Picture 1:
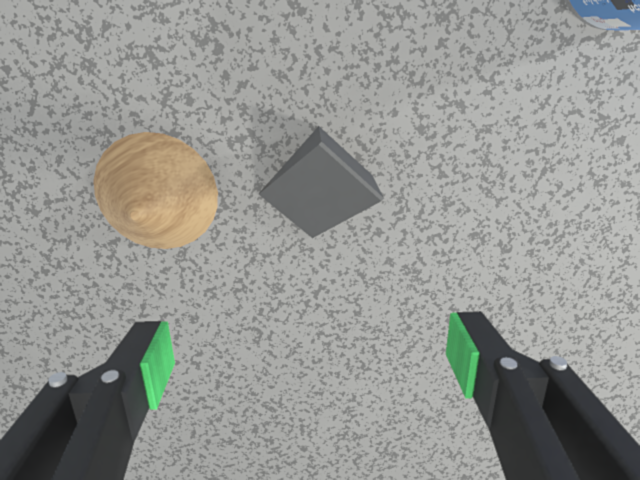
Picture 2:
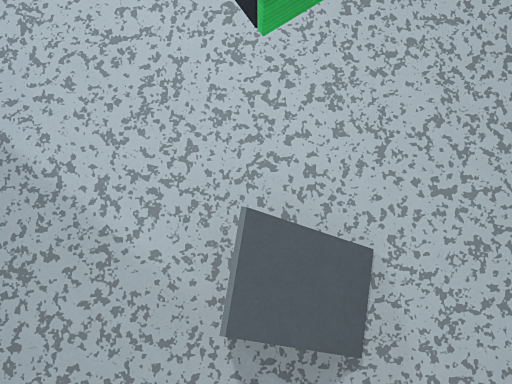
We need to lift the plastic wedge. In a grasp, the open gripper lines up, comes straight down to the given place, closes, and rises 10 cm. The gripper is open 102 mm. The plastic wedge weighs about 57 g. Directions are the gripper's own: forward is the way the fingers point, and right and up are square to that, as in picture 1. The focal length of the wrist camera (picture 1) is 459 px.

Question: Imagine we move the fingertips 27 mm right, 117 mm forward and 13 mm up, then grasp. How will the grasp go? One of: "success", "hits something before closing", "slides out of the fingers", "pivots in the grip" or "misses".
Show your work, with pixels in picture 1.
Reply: Open fingertips: (267, 202) and (438, 198)
Their height above the table: 17 mm
Way in: clear.
The fingers overlap it by 29 mm from their tips.
They meet a corner or a slope.
That's too steep for friction to hold.
Answer: slides out of the fingers

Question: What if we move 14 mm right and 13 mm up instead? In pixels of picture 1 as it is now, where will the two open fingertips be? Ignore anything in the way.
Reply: (205, 310) and (488, 301)

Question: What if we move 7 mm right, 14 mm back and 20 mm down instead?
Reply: (188, 411) and (471, 401)
